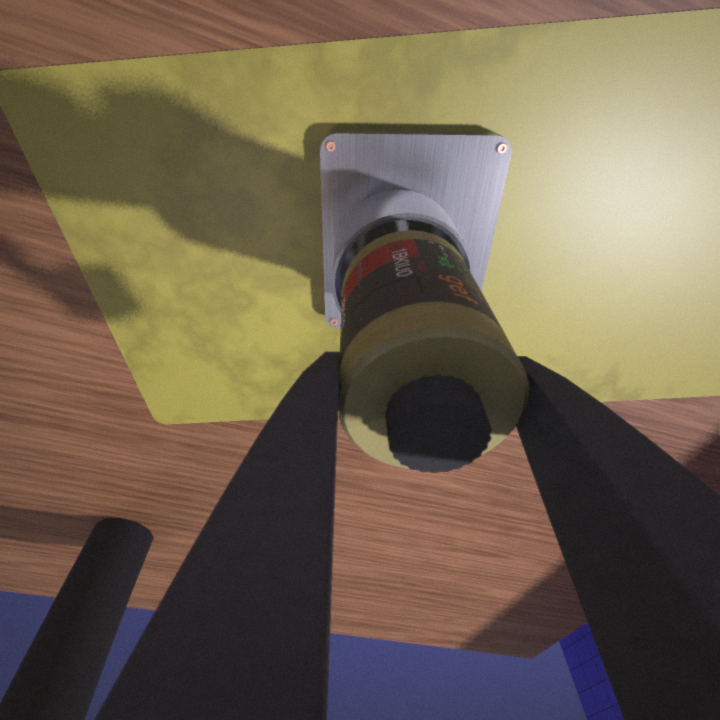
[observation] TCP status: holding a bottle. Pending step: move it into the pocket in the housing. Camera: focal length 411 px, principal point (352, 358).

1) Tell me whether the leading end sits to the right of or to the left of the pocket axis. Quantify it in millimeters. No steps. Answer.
right, 0.6 mm

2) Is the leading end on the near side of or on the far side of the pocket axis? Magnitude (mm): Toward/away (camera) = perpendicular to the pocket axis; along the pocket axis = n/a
far side, 1.8 mm

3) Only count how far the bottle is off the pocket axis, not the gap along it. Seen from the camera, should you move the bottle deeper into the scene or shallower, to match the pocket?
Shallower
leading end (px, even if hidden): (404, 291)
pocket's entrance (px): (402, 284)
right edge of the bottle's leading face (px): (463, 276)
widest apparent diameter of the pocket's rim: 128 px
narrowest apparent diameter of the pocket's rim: 114 px
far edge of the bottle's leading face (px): (415, 338)
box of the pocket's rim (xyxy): [339, 221, 466, 337]
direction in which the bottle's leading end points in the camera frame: [0.00, -0.59, 0.81]
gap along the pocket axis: 3.9 mm
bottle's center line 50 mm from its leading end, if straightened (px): (418, 350)
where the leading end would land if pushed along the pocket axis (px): (404, 287)
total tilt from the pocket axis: 0 degrees
